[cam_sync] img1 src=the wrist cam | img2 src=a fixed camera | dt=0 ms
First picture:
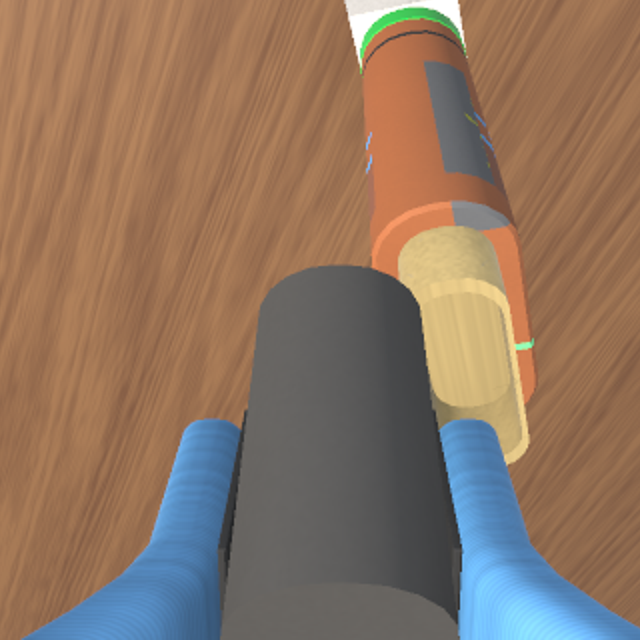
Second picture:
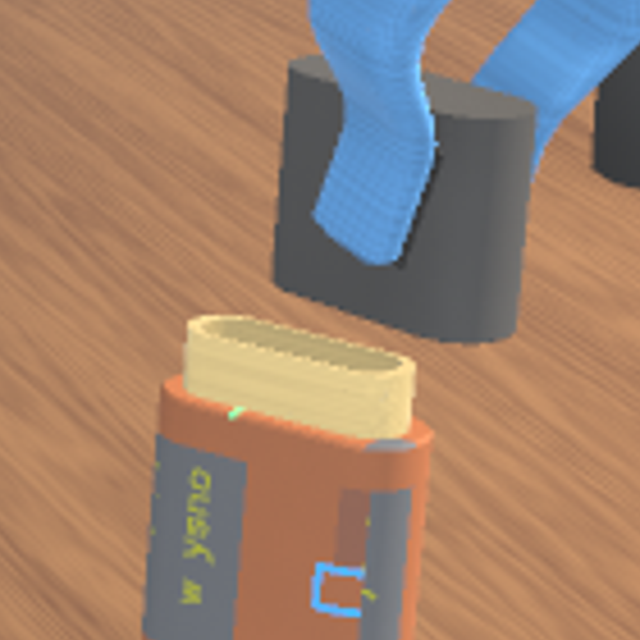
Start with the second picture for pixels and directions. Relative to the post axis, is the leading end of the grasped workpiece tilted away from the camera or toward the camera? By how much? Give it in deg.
0°

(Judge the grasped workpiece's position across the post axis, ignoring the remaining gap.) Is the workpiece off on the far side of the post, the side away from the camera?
Yes

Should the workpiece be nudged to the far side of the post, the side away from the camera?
No

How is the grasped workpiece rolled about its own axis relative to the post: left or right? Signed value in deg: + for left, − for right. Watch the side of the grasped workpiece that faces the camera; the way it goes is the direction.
13
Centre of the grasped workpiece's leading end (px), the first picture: (339, 395)
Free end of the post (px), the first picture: (469, 384)
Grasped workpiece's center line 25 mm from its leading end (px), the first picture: (339, 602)
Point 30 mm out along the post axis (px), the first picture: (511, 625)
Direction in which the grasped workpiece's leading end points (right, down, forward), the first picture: [0.00, -0.56, 0.83]
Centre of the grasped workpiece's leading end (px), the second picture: (391, 305)
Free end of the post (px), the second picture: (300, 344)
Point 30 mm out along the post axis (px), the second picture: (316, 152)
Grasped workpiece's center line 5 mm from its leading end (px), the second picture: (394, 274)
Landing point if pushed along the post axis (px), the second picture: (389, 332)
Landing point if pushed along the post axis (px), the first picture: (339, 368)

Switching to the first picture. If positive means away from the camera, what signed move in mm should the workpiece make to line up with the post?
+4.7 mm

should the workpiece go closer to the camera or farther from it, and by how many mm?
farther from the camera, 4.7 mm
